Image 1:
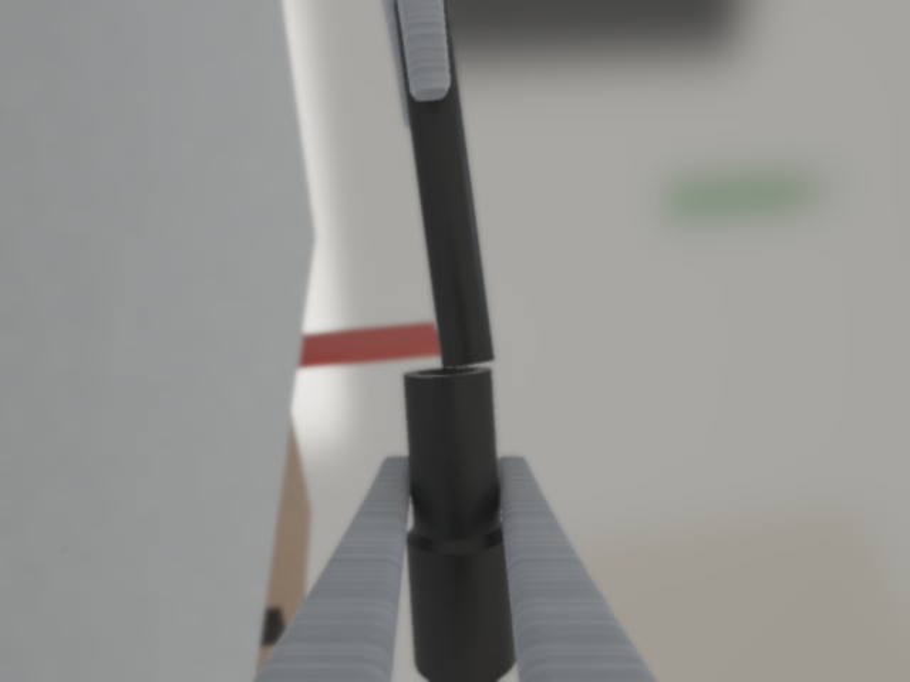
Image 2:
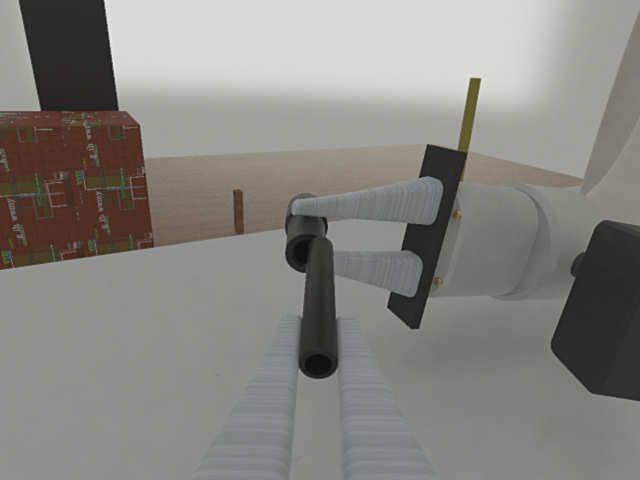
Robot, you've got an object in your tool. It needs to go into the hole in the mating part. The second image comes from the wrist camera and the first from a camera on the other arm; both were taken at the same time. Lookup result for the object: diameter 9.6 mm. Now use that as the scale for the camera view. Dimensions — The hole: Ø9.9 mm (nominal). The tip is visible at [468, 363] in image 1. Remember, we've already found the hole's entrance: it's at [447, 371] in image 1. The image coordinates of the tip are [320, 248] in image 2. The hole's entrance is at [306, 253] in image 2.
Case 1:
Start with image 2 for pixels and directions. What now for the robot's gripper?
Tilt the object's rear end 3 deg to the right and 4 deg nearer to the camera, pivoting on its tip. Shift the object 5 mm to the left and 3 mm further from the camera. Then slide it straight in.
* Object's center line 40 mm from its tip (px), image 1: [438, 138]
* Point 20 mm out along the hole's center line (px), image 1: [440, 263]
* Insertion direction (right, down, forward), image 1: [0.06, 1.00, 0.06]
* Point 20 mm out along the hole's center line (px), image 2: [306, 276]
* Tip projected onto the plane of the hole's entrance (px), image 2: [320, 246]
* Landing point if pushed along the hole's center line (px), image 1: [468, 372]
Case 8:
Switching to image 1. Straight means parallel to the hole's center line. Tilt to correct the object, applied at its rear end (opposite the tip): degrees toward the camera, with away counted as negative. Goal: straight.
2°
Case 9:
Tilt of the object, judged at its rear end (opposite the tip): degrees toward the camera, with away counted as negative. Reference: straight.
-2°
